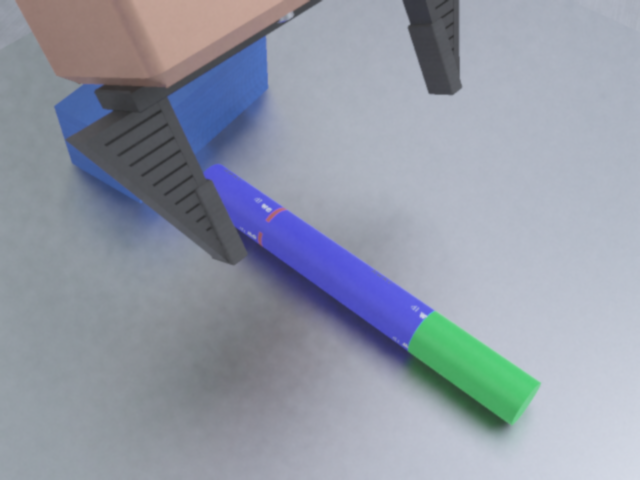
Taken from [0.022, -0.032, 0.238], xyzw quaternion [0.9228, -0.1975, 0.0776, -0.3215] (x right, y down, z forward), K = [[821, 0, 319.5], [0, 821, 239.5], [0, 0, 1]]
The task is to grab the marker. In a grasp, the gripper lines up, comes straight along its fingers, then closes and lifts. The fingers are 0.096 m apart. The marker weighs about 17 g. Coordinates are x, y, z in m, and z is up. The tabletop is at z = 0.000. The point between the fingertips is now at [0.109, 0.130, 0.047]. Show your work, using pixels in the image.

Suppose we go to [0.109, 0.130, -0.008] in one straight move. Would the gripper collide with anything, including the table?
Path of the gripper's tip: [347, 166] to [341, 267]
Height above the table: 0.047 m to -0.008 m
After 0.044 m, a finger hits the table at [417, 178].
Answer: Yes.
